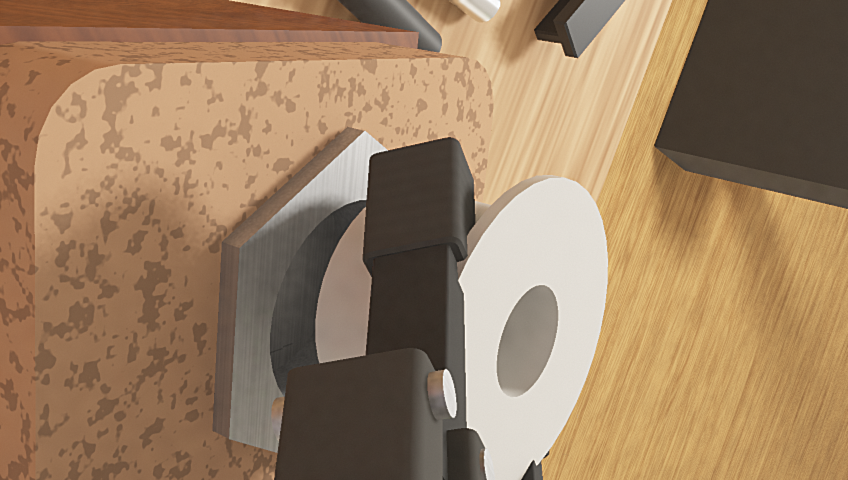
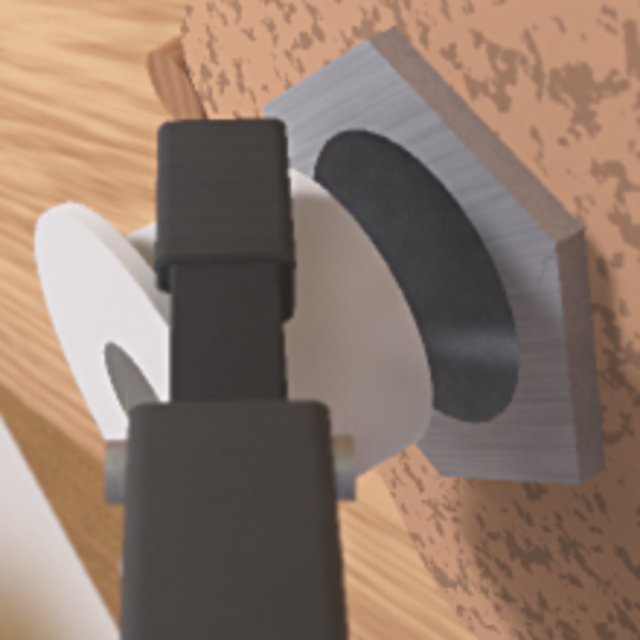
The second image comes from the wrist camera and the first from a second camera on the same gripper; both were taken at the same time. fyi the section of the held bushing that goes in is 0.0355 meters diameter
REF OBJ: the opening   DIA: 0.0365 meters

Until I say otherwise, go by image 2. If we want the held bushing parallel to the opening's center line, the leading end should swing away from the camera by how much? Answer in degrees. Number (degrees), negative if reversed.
1
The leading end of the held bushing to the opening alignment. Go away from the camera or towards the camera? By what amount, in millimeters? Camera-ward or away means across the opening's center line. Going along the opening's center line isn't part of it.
Towards, 4.2 mm
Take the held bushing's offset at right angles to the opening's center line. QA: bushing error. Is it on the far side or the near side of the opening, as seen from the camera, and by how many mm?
Far side, 4.2 mm
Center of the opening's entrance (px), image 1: [349, 308]
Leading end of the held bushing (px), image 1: [392, 295]
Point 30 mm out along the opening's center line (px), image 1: [505, 364]
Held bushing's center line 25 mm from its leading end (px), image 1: [527, 340]
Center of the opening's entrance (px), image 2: [407, 278]
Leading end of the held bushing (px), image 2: [331, 307]
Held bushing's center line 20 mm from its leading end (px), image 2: [184, 388]
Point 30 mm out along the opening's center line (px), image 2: [182, 398]
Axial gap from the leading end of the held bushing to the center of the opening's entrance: 8.0 mm
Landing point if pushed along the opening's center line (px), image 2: [387, 278]
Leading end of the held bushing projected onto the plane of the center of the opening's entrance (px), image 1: [354, 282]
